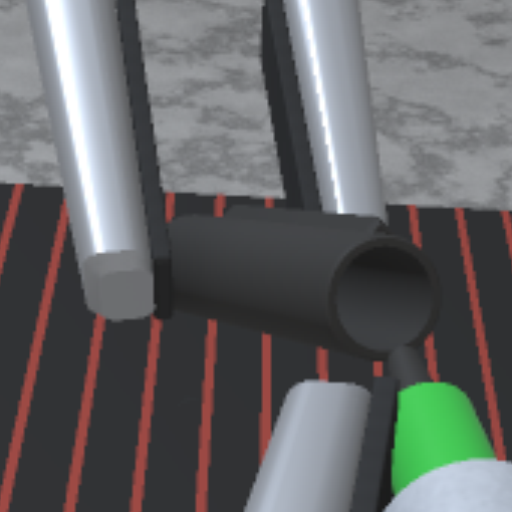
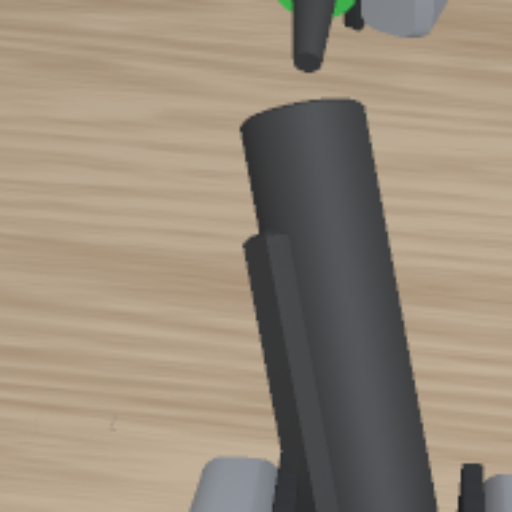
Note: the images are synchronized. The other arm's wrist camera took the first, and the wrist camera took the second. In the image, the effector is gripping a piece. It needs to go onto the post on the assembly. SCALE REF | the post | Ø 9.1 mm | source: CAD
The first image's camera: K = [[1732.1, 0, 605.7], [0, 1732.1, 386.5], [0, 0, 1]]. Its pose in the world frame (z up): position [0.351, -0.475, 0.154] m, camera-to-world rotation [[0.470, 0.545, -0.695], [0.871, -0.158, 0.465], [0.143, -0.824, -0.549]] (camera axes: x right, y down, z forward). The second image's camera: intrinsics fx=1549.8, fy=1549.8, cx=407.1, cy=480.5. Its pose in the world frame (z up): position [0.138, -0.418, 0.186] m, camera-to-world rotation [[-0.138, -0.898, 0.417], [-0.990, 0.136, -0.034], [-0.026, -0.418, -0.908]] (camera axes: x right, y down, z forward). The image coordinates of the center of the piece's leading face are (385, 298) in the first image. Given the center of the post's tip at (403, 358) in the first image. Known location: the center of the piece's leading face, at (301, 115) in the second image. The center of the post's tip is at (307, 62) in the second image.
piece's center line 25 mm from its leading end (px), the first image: (283, 280)
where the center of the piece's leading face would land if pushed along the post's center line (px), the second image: (308, 52)
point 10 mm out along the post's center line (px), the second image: (299, 147)

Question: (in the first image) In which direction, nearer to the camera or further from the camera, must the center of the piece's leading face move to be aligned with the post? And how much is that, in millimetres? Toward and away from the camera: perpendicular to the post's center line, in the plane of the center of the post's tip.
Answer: 1.4 mm further

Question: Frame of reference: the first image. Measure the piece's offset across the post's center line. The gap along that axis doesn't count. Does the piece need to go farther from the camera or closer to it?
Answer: Farther from the camera, by 1.4 mm.
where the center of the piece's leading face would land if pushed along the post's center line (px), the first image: (402, 345)

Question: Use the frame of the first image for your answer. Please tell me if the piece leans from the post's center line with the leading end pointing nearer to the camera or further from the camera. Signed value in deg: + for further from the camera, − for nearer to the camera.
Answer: -23
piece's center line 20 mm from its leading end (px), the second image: (341, 330)
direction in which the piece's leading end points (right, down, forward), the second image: [-0.18, -0.98, -0.03]
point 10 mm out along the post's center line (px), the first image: (380, 296)

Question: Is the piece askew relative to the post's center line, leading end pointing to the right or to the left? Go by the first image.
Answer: right
